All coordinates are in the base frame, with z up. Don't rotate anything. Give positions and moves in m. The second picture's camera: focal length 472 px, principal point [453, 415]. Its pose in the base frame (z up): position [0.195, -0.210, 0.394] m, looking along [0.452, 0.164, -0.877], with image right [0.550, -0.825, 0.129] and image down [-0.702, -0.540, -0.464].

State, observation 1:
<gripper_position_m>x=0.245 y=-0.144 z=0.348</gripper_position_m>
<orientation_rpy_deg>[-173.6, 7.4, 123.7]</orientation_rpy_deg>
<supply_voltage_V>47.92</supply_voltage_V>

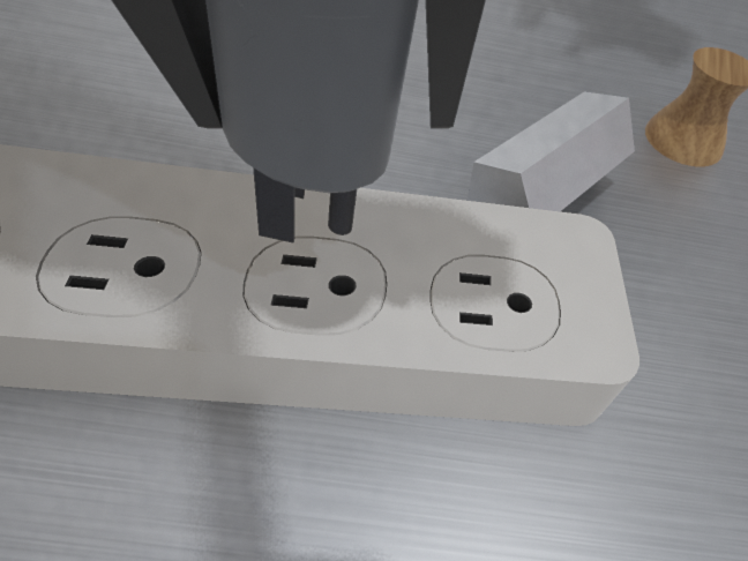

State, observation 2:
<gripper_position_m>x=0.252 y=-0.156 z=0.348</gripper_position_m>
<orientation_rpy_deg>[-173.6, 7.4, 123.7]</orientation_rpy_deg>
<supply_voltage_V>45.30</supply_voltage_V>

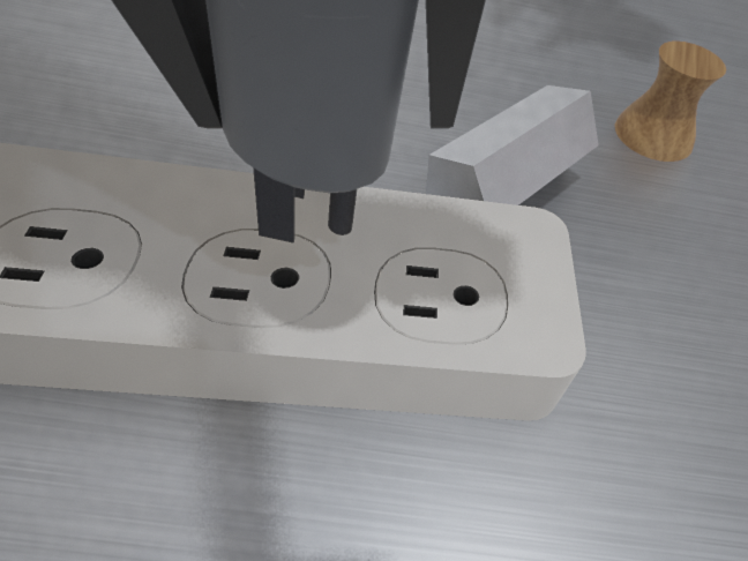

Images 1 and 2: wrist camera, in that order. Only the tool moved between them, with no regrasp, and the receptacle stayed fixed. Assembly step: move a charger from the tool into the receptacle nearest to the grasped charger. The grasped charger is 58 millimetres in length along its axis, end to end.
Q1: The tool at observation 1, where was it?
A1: x=0.245 y=-0.144 z=0.348
